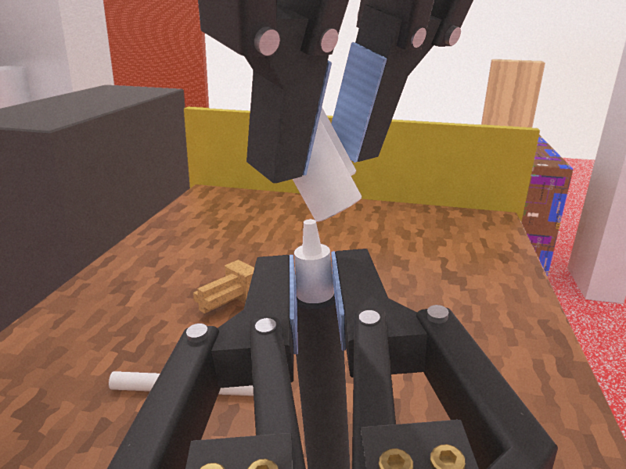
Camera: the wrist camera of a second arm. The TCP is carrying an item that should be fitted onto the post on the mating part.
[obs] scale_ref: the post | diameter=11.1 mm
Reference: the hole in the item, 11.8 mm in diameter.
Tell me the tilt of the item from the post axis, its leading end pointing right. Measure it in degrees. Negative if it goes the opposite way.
25

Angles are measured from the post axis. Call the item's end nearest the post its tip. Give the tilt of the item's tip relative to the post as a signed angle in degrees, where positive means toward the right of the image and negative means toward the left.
+25°

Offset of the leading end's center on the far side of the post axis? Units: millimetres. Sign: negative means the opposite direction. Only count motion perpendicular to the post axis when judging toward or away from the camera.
-2.2

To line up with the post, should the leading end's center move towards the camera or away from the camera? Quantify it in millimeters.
Away, 2.2 mm

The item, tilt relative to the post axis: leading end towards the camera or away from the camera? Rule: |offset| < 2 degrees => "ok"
Towards

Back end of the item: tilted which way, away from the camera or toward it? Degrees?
Away from the camera, 17°

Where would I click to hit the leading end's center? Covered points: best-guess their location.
(339, 209)

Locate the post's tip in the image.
(309, 221)

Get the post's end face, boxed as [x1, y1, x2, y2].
[303, 219, 315, 224]

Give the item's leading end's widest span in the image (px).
52 px

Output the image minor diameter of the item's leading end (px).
5 px

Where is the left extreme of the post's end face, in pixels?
(303, 222)

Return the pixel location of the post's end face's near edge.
(309, 224)

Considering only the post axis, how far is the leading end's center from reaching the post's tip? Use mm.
4.0 mm

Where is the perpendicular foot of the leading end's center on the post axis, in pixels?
(308, 208)

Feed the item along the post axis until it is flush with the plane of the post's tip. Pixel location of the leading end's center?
(339, 223)
